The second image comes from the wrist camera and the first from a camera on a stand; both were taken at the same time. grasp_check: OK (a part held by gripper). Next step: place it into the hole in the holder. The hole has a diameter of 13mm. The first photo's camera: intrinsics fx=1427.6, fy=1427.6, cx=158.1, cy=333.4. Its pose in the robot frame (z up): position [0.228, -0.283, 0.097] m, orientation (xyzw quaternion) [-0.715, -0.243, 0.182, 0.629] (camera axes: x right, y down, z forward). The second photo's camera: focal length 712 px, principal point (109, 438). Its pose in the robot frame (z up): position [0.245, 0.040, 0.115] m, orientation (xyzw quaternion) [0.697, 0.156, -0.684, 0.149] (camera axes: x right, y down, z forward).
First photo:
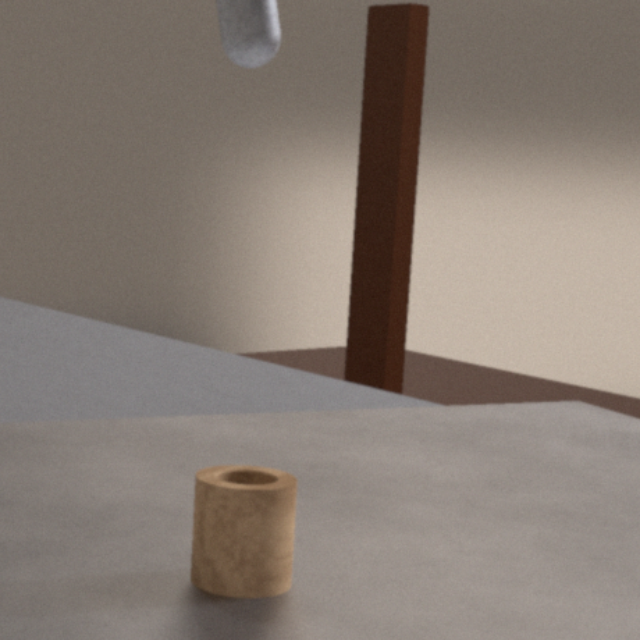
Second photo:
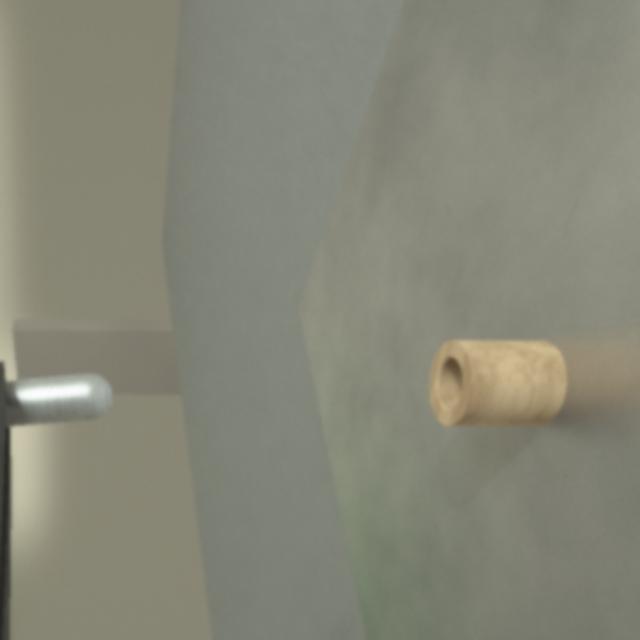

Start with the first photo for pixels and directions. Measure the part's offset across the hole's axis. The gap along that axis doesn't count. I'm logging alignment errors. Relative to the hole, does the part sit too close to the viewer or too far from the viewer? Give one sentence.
It sits too close to the viewer.
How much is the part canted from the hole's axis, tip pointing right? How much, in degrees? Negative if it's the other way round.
+11
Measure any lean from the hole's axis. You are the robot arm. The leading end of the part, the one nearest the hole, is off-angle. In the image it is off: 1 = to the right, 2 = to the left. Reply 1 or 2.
1
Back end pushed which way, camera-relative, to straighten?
Away from the camera.
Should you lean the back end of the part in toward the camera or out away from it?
away
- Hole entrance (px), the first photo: (246, 477)
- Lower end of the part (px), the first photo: (255, 67)
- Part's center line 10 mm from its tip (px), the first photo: (248, 18)
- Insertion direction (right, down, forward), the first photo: [-0.05, 0.99, 0.14]
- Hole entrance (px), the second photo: (449, 383)
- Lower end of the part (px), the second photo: (112, 394)
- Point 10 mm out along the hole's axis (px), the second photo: (410, 383)
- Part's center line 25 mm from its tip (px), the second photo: (19, 403)
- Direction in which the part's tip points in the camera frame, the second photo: [0.98, -0.08, -0.16]
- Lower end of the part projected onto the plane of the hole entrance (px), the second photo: (444, 396)
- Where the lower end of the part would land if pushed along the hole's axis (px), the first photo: (232, 479)
